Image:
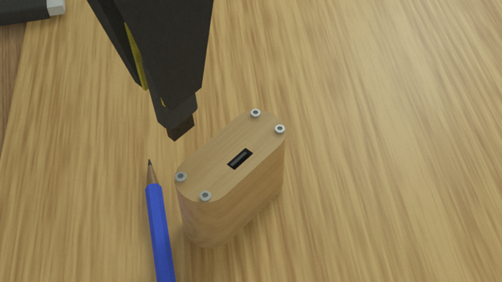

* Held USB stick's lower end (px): (181, 131)
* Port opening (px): (240, 158)
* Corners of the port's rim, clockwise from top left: (226, 164), (245, 147), (253, 153), (234, 170)
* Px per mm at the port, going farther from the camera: 1.8
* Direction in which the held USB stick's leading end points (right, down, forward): [0.03, 0.59, 0.80]
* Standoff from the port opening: 9 mm
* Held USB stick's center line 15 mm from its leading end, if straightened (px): (177, 107)
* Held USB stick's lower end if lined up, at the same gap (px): (239, 145)
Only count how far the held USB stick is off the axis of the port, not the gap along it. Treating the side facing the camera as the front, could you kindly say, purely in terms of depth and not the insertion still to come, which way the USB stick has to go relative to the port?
Toward the front
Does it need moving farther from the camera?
No.
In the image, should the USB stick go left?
No
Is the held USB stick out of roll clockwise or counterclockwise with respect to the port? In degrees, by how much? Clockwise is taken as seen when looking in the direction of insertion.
Clockwise, 1.8 degrees
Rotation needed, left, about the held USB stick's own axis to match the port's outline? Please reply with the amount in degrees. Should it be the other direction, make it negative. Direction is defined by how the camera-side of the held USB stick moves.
-1.8
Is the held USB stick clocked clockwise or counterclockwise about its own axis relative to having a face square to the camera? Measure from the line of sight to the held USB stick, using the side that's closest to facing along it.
Counterclockwise
